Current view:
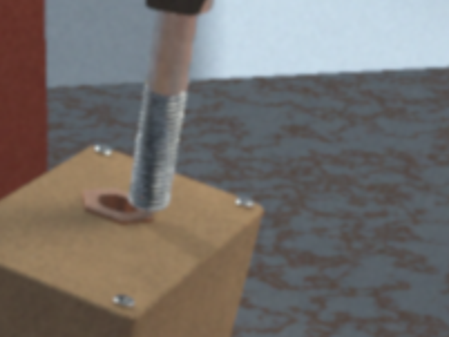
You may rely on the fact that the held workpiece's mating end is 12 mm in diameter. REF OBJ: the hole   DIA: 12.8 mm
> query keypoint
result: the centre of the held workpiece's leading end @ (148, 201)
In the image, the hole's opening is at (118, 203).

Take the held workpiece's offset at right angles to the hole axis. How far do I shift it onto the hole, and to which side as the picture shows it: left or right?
8.3 mm to the left
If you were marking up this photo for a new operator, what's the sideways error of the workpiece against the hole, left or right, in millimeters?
Right, 8.3 mm
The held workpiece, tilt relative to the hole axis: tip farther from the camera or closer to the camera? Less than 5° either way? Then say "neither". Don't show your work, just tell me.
Farther
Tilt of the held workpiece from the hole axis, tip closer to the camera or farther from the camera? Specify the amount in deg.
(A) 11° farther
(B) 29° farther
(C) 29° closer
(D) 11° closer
A
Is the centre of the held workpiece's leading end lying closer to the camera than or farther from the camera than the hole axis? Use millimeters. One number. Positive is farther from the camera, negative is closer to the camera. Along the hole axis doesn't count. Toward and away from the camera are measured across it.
-1.5
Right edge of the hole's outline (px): (139, 208)
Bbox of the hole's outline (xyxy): [96, 193, 139, 213]
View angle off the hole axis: 67°
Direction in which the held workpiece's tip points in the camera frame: [-0.07, 0.87, 0.49]
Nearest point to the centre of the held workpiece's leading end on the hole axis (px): (120, 192)
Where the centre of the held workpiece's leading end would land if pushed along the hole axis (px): (145, 211)
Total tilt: 12°
